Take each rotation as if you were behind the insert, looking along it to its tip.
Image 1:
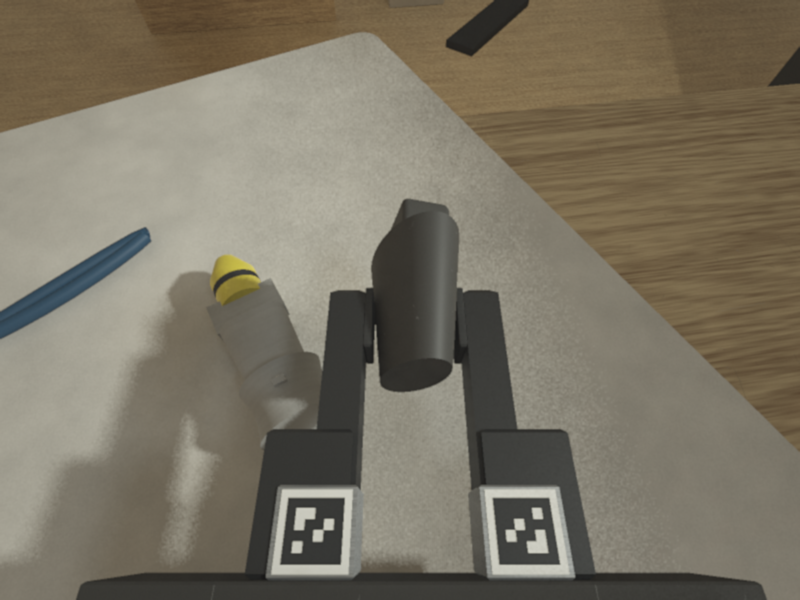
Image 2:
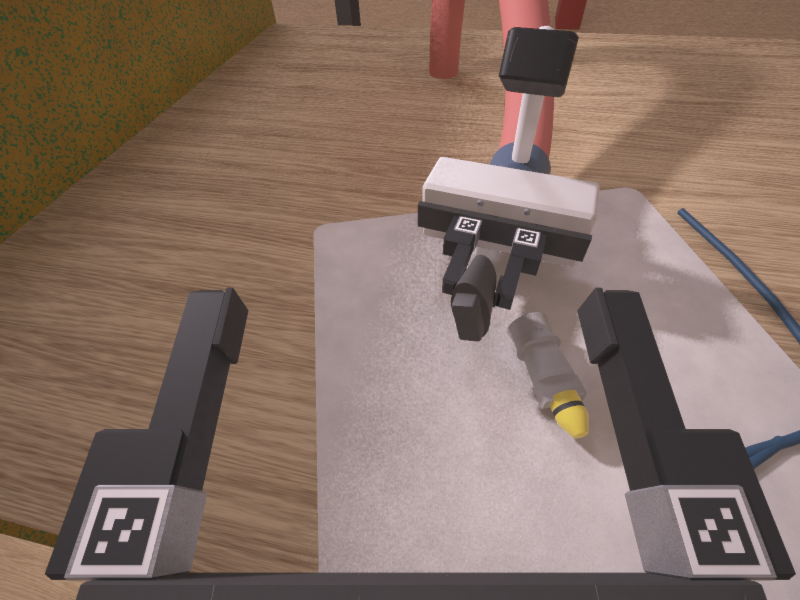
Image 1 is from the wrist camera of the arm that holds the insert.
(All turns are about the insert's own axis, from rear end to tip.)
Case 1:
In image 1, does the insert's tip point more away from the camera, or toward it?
away
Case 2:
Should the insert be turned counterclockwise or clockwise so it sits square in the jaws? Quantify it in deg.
counterclockwise, 15 degrees
